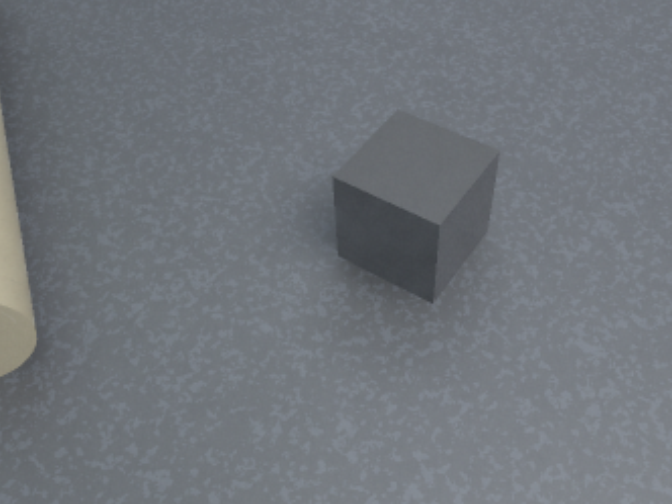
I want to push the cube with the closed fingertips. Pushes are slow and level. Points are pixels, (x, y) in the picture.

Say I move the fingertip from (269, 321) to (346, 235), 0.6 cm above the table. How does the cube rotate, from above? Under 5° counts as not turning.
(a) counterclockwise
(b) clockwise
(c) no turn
b
